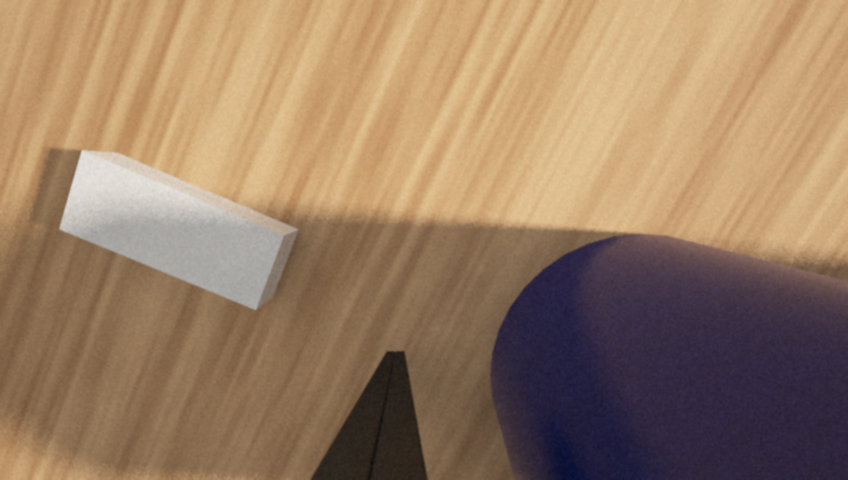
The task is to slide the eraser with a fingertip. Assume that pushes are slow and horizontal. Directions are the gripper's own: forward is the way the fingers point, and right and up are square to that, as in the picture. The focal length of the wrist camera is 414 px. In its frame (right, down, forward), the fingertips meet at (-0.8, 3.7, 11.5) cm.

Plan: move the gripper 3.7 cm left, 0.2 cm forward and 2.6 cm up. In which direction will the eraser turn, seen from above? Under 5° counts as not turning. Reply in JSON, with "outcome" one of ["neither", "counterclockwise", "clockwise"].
{"outcome": "neither"}

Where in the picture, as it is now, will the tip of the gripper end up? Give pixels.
(258, 280)

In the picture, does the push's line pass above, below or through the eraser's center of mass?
Through it

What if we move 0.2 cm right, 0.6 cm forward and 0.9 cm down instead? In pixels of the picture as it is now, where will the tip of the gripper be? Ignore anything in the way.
(404, 387)
